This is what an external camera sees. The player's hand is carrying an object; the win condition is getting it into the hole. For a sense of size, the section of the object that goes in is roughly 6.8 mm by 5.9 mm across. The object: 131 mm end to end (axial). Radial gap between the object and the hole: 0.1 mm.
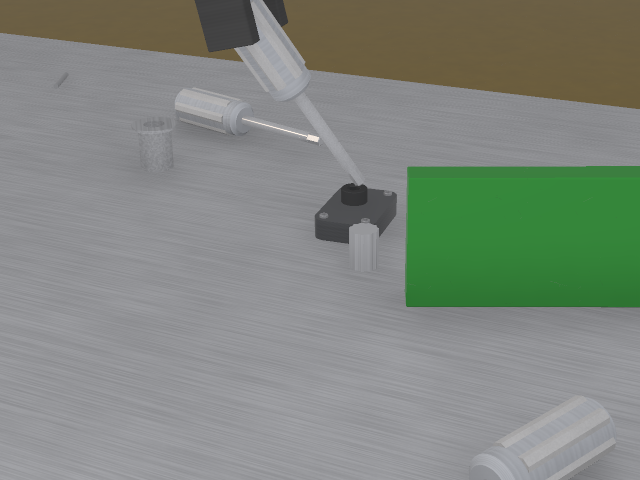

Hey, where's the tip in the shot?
(360, 182)

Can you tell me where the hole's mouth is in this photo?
(354, 187)

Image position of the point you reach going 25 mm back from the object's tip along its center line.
(337, 150)

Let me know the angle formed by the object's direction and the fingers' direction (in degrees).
24

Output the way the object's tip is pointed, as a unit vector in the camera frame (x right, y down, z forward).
[0.52, 0.69, 0.50]

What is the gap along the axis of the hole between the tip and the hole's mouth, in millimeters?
3.5

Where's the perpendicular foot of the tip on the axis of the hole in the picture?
(354, 181)

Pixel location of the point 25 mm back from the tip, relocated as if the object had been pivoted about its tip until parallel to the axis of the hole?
(360, 140)

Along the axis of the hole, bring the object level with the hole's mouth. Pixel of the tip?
(360, 188)

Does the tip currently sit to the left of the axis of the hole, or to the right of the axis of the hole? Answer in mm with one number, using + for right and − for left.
+3.5

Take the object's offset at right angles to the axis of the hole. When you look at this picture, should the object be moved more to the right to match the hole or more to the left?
left

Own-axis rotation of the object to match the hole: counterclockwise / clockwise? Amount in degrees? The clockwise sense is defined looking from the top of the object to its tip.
Can't tell exactly from this view: probably between 26° clockwise and 13° counterclockwise. I'd look again from closer, or from another side.

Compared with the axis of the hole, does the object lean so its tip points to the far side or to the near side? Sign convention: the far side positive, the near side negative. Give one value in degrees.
+13

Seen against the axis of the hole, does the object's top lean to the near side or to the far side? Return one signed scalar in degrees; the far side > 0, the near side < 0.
-13

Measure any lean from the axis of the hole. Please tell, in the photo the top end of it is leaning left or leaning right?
left

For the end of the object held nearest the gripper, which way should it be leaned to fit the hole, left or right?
right

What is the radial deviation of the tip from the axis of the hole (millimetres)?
3.7
